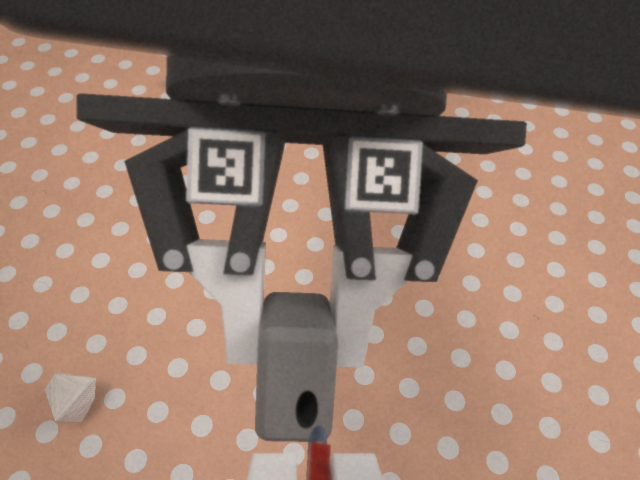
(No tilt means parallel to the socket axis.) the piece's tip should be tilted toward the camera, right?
yes
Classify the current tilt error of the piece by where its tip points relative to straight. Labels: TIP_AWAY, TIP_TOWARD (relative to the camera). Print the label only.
TIP_AWAY
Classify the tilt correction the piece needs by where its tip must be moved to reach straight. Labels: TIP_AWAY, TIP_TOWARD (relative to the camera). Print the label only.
TIP_TOWARD
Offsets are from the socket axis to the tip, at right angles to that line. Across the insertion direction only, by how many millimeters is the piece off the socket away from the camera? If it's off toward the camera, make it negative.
+2.1 mm
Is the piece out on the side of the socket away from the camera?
Yes
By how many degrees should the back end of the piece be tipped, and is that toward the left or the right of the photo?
3°, toward the right.
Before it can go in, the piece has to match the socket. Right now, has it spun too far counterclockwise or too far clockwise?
clockwise
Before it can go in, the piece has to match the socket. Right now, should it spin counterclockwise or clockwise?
counterclockwise
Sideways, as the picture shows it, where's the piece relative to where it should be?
Too far right
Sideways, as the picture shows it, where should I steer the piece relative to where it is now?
Further left
